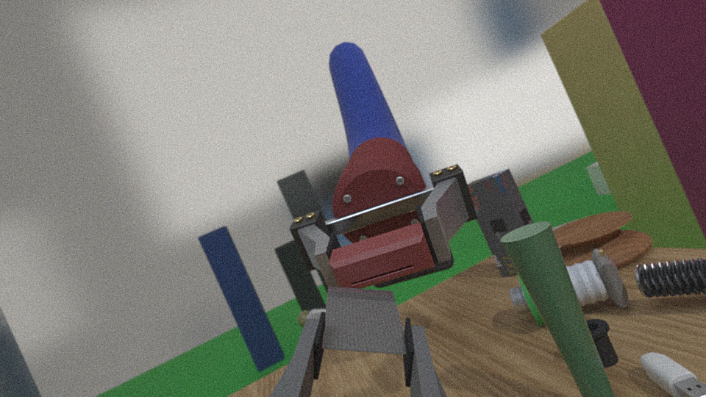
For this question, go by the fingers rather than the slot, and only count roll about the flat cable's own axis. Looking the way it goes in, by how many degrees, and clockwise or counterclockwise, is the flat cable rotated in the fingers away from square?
It's rotated 3° clockwise away from square.

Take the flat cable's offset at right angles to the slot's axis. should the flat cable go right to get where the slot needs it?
yes

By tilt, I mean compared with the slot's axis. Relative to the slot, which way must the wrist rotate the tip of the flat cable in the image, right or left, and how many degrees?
Right, 5 degrees

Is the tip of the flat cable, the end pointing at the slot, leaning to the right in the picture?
No

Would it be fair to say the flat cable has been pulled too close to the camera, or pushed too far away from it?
pushed

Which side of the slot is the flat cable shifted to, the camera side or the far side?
The far side, 3.9 mm.

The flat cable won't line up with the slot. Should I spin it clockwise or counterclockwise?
Spin it 26° counterclockwise.

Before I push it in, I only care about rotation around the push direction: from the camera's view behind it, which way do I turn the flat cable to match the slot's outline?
Counterclockwise

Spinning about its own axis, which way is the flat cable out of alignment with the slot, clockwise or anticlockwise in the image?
It's out clockwise.

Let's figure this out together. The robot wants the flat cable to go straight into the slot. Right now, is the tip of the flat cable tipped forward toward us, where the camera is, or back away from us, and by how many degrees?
Back away from us, 8 degrees.

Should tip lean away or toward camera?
toward
